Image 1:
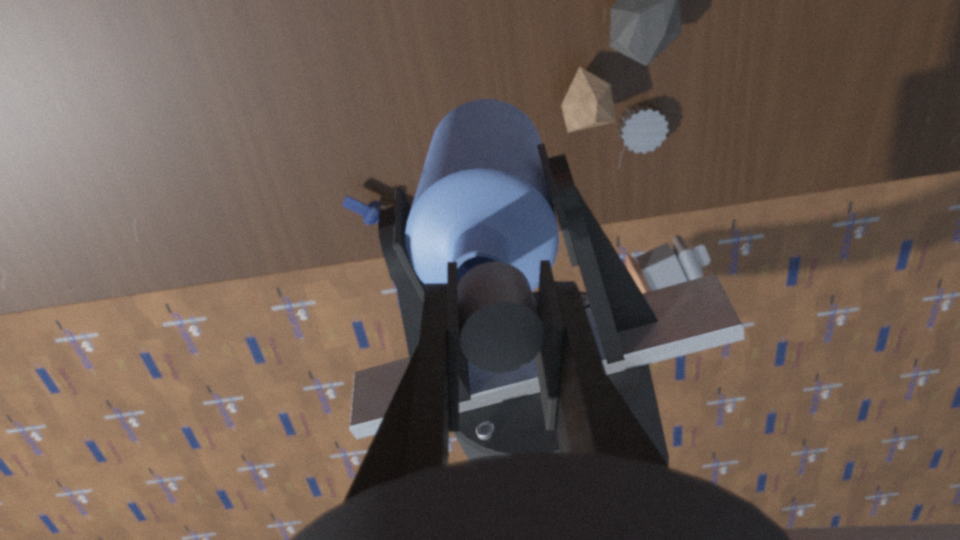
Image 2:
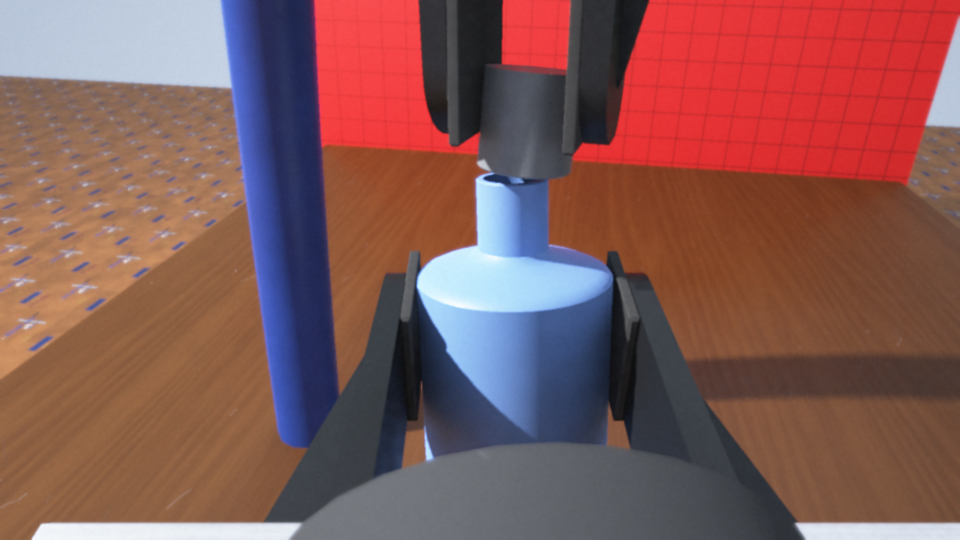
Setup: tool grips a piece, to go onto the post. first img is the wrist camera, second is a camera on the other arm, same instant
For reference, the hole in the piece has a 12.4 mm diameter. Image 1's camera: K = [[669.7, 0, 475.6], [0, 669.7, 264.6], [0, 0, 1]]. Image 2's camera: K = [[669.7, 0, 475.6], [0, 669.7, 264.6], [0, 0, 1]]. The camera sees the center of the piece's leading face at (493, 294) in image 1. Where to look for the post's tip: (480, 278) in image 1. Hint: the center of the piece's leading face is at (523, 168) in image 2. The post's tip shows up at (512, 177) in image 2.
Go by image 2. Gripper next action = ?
Tilt the piece's rear end 6° left and 2° away from the camera, pivoting on its leading end. Move the piece 2 mm left and 3 mm away from the camera. Then push it straight on.
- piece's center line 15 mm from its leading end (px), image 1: (502, 337)
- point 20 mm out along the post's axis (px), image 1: (477, 333)
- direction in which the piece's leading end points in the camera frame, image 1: [-0.09, -0.46, 0.88]
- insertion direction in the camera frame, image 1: [0.03, -0.46, 0.89]
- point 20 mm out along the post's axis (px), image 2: (510, 50)
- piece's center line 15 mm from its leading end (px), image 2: (533, 71)
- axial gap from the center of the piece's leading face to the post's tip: 2 mm
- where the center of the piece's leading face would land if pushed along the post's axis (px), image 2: (523, 181)
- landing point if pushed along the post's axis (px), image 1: (493, 289)
